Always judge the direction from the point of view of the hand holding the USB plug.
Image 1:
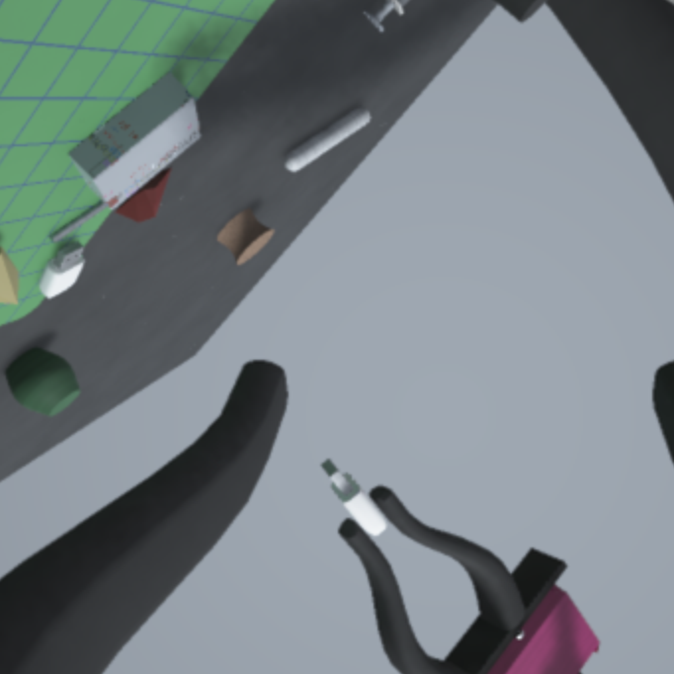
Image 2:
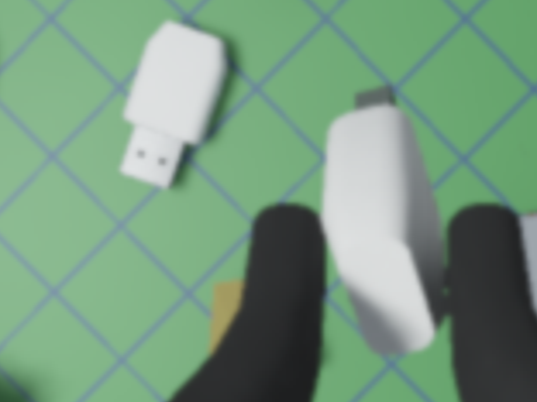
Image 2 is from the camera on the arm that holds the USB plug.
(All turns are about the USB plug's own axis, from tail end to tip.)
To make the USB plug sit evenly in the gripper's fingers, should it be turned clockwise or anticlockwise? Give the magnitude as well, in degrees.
clockwise, 16 deg
